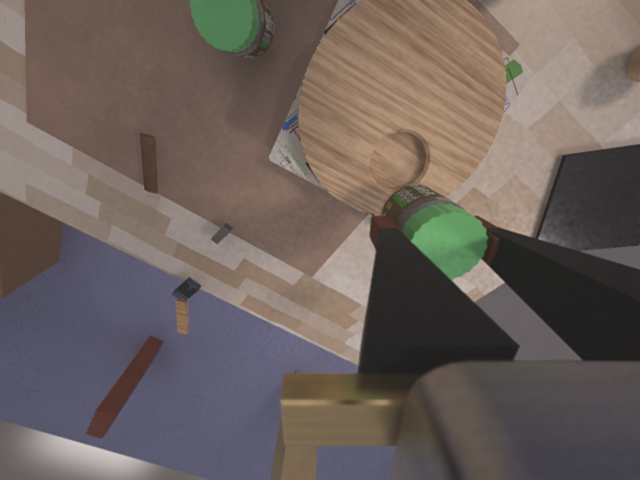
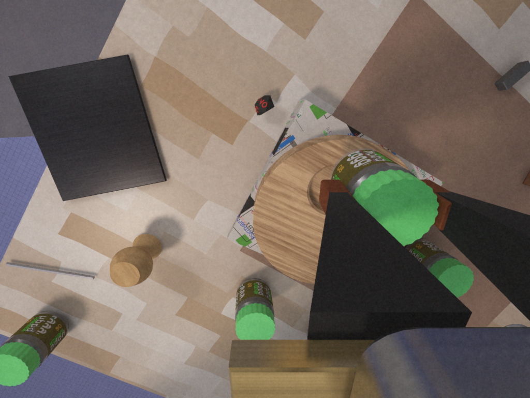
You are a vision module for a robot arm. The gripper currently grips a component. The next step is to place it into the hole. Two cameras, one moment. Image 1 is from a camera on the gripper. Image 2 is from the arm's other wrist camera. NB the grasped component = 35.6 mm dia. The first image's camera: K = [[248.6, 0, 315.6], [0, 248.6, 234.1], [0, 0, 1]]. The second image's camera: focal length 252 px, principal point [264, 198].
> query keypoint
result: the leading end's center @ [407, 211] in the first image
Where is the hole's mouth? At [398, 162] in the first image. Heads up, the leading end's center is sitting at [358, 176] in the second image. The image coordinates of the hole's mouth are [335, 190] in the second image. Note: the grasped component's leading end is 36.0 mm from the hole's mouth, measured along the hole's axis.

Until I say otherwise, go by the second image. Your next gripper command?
Shift the component 1.9 mm left and 24.4 mm down in the image. Then push it straight in.

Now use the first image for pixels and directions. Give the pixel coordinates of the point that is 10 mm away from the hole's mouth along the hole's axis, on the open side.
[403, 164]

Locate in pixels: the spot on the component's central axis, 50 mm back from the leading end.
[447, 248]

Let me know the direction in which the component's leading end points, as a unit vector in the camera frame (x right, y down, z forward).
[0.00, -0.41, 0.91]

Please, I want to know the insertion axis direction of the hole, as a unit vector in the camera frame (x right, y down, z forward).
[0.00, -0.41, 0.91]

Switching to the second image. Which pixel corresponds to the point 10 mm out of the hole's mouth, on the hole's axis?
[338, 196]

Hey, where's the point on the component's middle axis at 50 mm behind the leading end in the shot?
[397, 215]

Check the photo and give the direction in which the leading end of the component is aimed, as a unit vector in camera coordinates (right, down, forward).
[0.00, -0.41, 0.91]

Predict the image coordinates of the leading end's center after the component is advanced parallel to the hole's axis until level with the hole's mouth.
[341, 160]

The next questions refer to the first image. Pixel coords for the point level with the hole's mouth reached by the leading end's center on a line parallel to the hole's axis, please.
[391, 196]

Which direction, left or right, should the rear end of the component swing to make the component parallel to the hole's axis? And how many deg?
0°
